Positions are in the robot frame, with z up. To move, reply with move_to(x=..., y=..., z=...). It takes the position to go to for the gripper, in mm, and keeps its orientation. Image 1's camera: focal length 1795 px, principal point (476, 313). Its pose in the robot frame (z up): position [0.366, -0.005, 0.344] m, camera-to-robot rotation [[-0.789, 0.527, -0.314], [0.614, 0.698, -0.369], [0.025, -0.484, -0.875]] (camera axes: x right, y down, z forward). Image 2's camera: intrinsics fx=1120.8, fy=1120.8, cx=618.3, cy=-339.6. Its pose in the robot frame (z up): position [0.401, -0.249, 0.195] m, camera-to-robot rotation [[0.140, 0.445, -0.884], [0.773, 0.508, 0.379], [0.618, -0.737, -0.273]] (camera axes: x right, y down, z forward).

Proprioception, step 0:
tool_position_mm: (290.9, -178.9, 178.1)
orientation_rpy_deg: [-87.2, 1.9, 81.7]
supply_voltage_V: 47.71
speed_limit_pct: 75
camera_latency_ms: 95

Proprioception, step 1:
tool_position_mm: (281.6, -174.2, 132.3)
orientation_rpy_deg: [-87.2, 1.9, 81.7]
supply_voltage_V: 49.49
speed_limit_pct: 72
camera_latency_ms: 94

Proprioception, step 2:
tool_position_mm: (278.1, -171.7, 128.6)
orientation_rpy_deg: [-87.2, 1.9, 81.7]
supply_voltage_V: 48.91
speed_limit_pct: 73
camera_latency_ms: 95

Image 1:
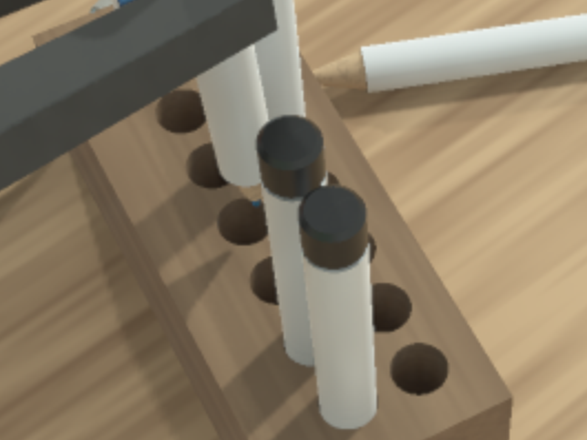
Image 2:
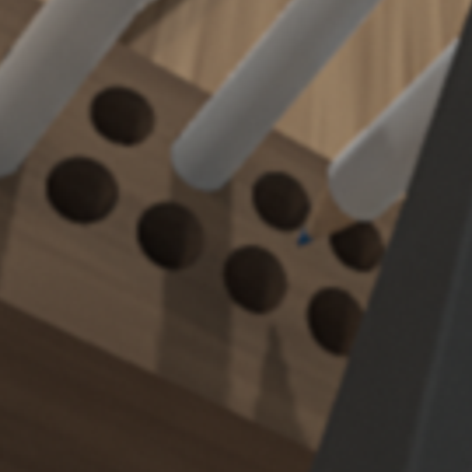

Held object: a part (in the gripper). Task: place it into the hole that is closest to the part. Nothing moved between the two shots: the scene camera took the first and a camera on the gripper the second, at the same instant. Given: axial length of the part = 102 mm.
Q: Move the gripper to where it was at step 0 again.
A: move_to(x=290.9, y=-178.9, z=178.1)
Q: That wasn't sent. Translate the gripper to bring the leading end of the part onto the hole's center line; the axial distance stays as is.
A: move_to(x=279.9, y=-174.3, z=128.6)
